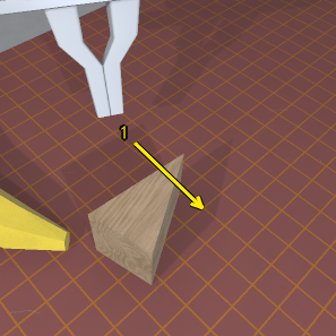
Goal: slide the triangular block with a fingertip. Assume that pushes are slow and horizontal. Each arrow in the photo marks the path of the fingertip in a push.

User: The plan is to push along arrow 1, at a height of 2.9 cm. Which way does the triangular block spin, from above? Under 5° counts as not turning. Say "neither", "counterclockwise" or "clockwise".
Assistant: clockwise
